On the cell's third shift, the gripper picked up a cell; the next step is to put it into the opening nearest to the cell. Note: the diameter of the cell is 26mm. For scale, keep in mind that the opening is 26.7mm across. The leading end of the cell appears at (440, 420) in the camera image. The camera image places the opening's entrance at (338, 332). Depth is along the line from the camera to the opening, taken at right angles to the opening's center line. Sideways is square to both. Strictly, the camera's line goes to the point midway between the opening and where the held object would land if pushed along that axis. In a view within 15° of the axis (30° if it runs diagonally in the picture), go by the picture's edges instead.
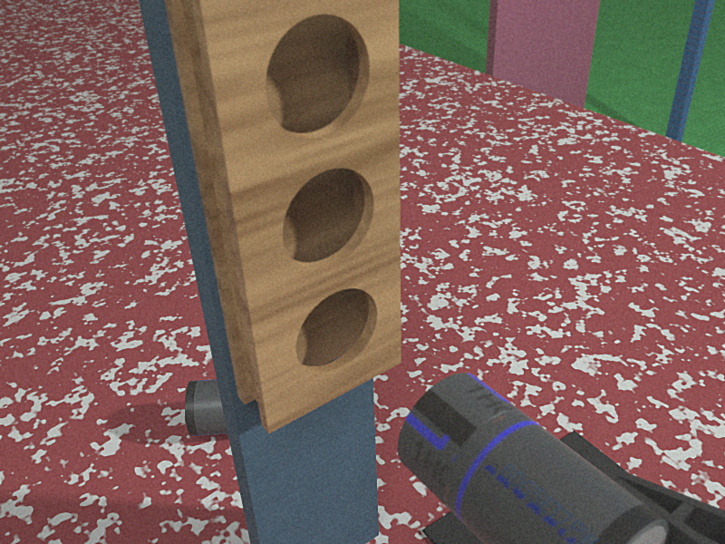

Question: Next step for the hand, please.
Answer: It's lined up and straight, so push it straight in.
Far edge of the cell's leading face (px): (460, 438)
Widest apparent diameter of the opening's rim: 98 px
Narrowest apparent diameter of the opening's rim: 65 px
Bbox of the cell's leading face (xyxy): [396, 372, 480, 467]
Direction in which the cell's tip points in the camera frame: [-0.59, -0.42, 0.69]
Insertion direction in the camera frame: [-0.59, -0.43, 0.68]
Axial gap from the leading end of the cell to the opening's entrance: 41.4 mm
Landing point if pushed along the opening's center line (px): (338, 331)
